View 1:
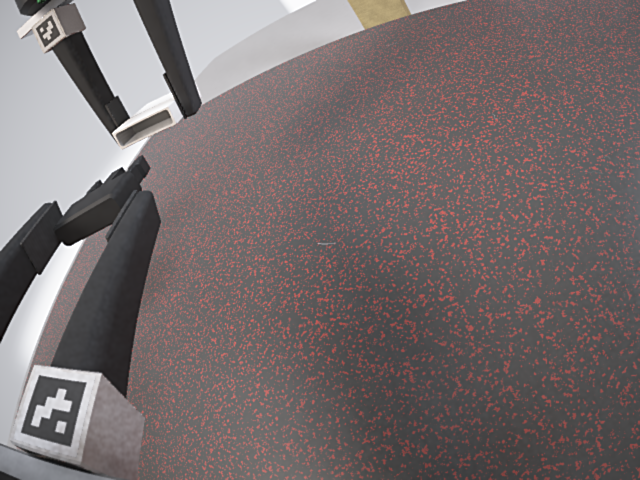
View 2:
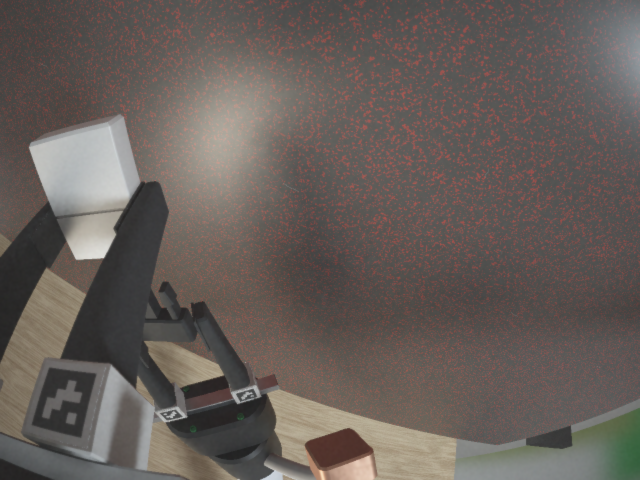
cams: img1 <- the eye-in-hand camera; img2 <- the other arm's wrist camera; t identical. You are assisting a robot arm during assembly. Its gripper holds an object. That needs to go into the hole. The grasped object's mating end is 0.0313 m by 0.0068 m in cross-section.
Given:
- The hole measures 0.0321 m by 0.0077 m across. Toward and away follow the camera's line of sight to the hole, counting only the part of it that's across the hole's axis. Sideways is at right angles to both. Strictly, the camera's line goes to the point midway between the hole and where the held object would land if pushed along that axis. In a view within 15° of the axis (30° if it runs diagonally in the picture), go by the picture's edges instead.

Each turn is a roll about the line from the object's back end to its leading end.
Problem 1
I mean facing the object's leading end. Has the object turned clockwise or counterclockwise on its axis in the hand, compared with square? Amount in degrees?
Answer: Clockwise, 19°
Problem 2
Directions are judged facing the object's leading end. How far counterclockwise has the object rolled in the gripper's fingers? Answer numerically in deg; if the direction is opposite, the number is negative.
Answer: -19
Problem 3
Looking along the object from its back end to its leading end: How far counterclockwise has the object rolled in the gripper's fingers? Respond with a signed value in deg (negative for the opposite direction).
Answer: 19
